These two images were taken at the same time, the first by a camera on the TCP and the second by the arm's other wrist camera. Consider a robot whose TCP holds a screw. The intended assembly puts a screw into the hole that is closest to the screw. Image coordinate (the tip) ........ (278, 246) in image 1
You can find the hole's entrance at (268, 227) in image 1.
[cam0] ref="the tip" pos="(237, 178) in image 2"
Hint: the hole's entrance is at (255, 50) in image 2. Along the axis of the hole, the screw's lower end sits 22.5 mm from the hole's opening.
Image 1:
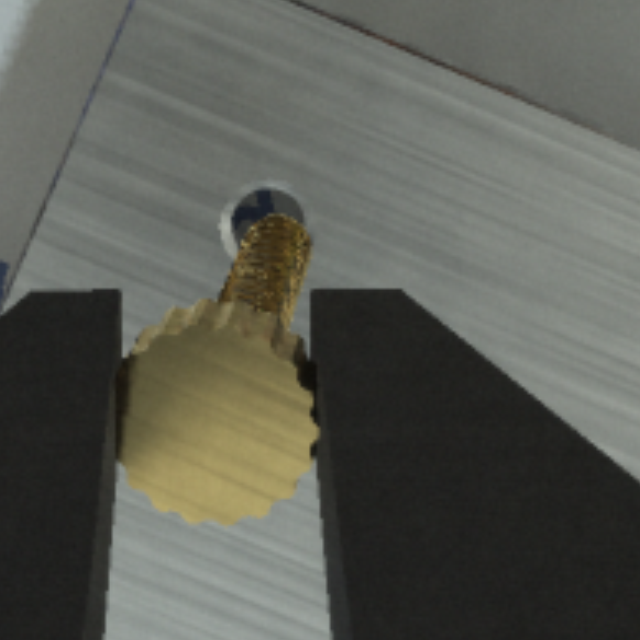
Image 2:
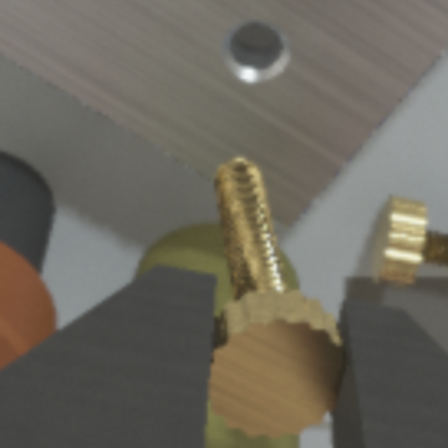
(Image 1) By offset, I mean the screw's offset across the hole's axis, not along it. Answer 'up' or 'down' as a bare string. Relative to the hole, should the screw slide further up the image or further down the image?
down

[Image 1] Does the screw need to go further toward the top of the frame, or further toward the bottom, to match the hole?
Further toward the bottom

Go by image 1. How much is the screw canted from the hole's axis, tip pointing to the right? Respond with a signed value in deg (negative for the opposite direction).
8

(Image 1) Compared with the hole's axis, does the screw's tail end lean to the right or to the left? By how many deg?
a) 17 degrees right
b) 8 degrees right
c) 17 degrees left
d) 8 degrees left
d

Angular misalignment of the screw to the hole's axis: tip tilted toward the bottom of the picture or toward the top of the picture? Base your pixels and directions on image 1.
Up

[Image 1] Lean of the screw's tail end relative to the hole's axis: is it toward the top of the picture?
No
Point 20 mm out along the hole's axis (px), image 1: (275, 279)
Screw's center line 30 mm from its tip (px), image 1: (220, 400)
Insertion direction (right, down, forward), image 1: [0.00, -0.11, 0.99]
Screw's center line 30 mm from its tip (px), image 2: (271, 351)
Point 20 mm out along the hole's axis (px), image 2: (245, 142)
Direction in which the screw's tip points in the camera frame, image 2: [-0.12, -0.45, 0.89]
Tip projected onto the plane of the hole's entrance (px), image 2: (249, 72)
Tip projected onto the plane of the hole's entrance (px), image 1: (270, 191)

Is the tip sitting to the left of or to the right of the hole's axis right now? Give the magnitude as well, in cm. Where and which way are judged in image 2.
Left, 0.04 cm

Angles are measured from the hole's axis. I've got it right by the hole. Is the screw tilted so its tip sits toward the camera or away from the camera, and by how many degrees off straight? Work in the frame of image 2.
Tip away from the camera, 5°
